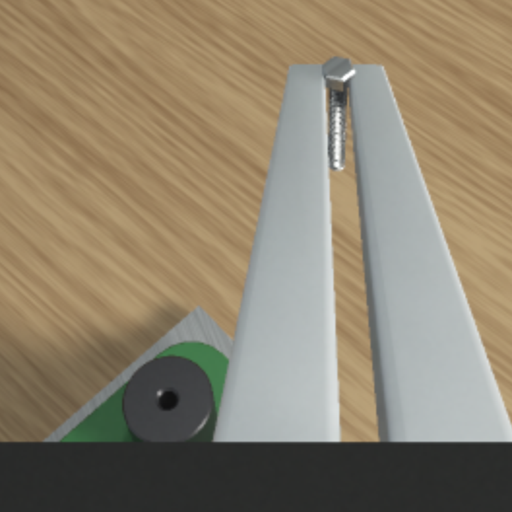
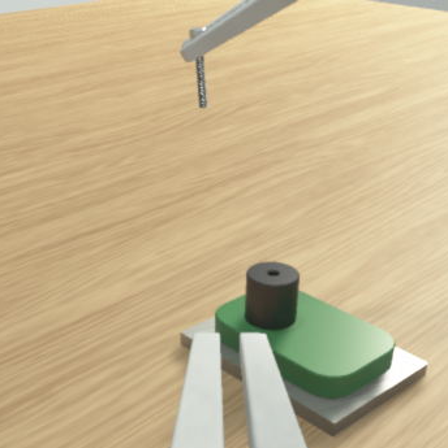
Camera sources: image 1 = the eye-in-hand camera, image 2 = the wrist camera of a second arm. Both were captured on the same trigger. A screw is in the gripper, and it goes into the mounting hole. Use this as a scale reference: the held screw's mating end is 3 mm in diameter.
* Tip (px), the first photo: (336, 164)
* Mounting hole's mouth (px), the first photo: (167, 398)
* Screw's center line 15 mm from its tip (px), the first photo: (337, 107)
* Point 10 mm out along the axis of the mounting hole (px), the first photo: (161, 379)
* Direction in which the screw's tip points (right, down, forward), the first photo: [0.00, 0.69, 0.72]
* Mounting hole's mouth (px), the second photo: (273, 272)
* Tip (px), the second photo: (203, 107)
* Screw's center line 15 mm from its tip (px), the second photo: (199, 60)
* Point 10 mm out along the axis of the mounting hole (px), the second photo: (275, 244)
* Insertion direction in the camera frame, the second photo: [-0.02, 0.87, 0.50]
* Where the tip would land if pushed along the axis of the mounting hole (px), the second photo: (201, 231)
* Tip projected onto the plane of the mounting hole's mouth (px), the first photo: (331, 280)

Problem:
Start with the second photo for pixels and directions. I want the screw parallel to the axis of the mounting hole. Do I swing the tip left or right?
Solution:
Left

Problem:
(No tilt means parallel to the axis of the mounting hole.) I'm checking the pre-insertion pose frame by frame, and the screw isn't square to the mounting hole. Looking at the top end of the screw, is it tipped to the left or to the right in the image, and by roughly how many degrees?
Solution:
To the left, about 5°

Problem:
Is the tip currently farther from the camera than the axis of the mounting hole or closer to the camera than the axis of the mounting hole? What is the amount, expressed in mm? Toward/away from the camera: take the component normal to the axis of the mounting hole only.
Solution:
31 mm farther
